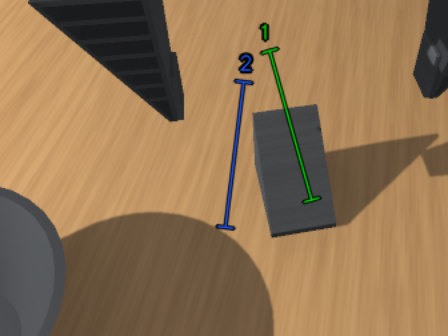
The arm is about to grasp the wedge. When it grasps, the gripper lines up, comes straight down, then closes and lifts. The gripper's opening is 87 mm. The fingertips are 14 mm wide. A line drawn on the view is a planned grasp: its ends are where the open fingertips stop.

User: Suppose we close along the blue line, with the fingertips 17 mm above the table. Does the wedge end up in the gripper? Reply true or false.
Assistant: false
